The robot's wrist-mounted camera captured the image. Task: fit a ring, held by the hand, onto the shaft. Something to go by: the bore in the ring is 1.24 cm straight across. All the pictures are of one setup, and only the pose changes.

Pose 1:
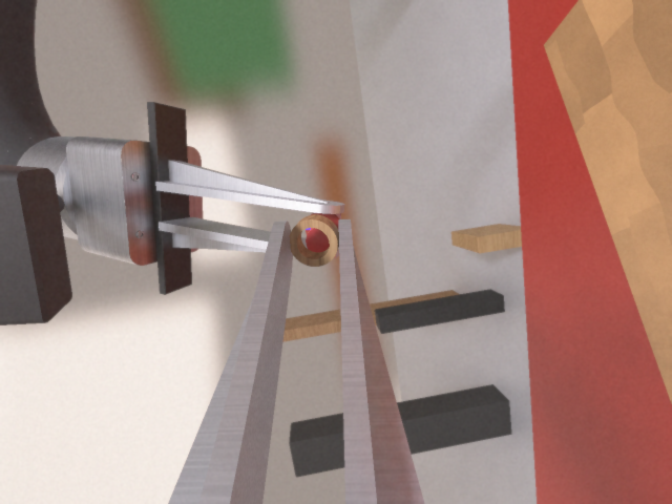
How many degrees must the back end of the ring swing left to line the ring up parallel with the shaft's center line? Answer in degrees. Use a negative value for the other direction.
-8.0
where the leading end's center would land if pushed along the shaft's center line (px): (318, 234)

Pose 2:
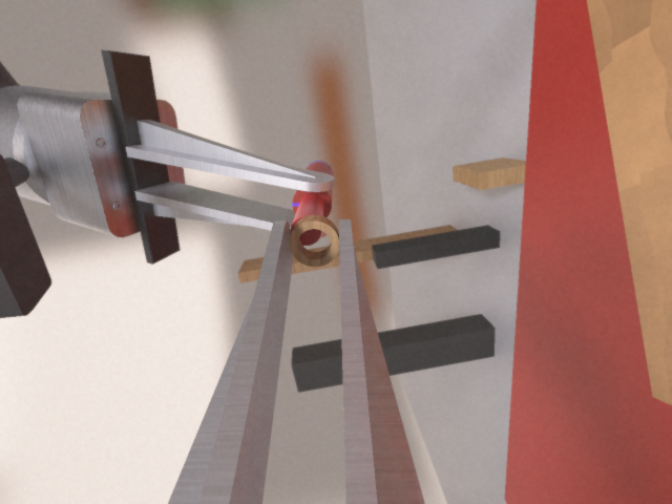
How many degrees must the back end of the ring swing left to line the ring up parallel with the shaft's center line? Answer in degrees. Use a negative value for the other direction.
0.0
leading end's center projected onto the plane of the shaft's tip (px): (315, 237)
